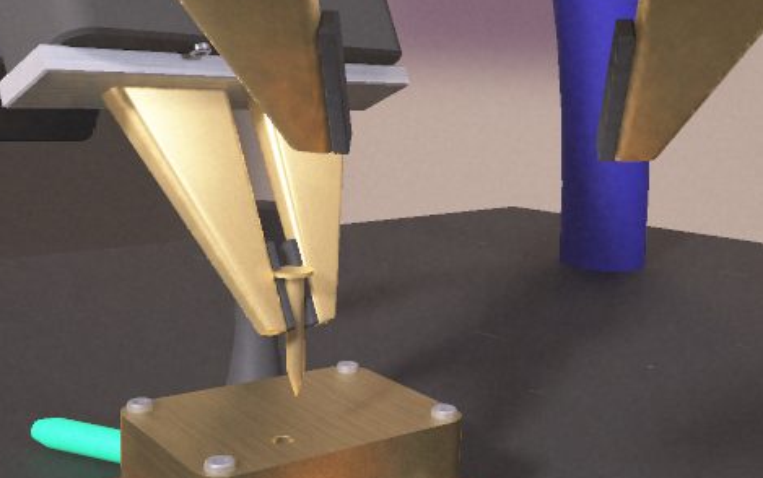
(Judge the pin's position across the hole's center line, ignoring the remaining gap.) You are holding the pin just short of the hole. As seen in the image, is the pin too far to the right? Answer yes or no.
Yes
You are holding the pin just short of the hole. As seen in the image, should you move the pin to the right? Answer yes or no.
No
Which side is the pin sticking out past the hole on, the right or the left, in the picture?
right
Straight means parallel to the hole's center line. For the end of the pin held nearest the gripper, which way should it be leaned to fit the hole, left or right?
right
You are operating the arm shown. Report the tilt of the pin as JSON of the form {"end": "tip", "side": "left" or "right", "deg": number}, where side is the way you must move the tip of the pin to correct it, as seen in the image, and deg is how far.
{"end": "tip", "side": "left", "deg": 2}
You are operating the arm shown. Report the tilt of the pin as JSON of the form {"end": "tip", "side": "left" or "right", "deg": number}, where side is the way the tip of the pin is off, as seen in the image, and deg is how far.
{"end": "tip", "side": "right", "deg": 2}
